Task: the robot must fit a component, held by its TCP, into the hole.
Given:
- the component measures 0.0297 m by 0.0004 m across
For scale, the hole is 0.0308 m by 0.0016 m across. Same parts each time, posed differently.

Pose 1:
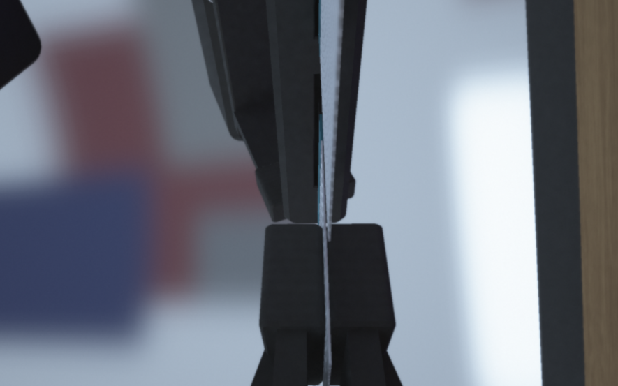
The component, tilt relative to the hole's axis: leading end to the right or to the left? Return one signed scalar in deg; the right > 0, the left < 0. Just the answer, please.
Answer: 0
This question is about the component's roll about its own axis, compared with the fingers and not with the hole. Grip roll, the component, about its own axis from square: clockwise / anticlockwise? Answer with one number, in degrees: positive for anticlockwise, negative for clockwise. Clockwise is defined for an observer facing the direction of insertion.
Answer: 0
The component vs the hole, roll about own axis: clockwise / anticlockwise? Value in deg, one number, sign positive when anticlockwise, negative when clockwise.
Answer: 0

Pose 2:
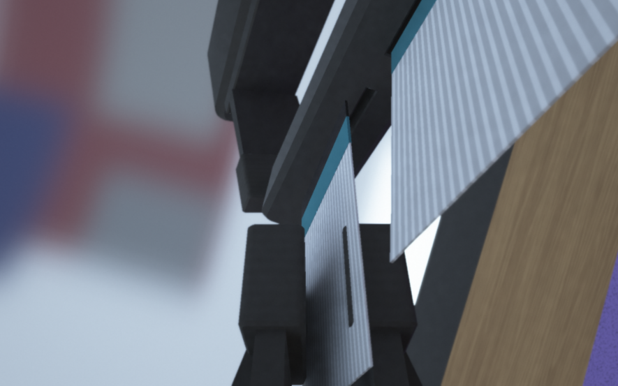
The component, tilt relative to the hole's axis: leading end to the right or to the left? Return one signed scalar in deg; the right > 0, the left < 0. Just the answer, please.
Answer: -8
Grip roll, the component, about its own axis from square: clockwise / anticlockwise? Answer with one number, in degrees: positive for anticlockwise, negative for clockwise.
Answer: -15
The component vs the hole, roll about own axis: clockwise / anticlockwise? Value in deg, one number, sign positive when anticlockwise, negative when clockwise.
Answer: +5

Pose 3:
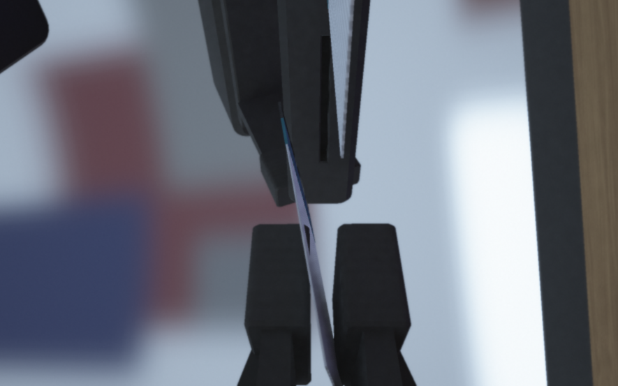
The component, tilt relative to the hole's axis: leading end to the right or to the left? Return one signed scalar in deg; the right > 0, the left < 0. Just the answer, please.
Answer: -8
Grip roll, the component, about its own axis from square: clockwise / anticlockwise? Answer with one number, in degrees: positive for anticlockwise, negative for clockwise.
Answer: +8
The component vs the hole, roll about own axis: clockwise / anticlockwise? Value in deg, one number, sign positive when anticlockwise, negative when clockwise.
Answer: +9

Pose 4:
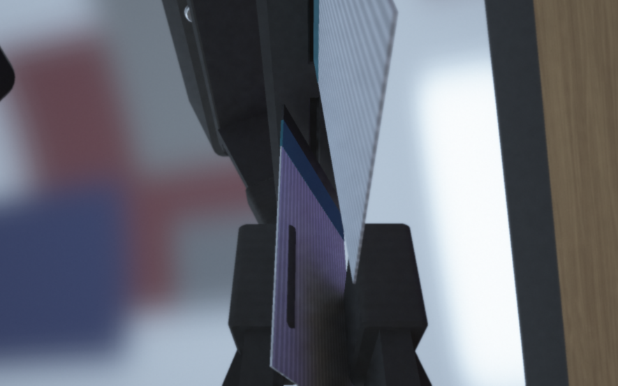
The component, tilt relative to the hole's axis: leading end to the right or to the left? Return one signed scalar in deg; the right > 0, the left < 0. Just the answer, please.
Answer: +5
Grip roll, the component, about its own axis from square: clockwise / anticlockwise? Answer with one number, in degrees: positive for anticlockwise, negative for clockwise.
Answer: +22
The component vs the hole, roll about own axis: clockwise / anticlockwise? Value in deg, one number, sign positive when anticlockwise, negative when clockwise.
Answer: +22

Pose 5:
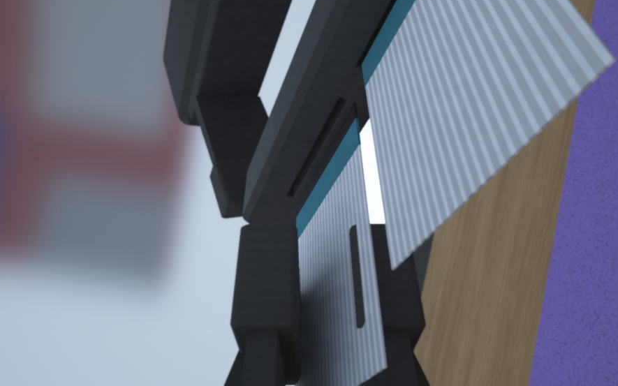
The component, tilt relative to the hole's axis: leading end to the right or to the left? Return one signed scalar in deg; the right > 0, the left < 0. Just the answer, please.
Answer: 0
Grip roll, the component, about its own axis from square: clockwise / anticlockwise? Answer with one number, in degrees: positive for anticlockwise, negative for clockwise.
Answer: -21
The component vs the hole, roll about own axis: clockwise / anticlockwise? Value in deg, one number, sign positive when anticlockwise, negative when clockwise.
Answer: 0
